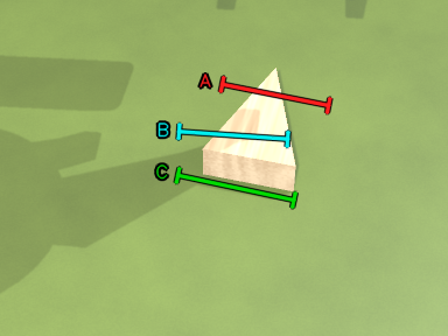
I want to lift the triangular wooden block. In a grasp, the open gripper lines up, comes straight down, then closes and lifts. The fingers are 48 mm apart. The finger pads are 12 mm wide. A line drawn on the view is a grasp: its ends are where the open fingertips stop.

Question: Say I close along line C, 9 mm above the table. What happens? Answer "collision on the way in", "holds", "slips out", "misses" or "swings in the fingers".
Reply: misses
